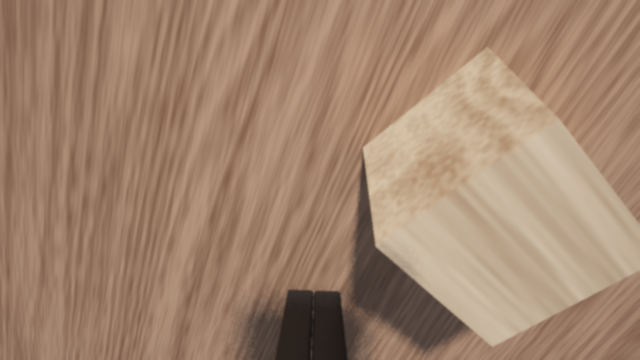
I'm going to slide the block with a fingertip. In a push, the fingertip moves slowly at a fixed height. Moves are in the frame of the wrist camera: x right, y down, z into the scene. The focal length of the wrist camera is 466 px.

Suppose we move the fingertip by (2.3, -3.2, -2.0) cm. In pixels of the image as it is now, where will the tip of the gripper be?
(422, 187)

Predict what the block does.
It slides, and turns clockwise by about 10° (seen from above).

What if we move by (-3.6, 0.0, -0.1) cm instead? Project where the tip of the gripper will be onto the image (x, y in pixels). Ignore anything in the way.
(170, 312)

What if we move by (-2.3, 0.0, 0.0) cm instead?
(222, 311)

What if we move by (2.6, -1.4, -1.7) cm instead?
(432, 268)

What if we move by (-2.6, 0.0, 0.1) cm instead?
(211, 311)
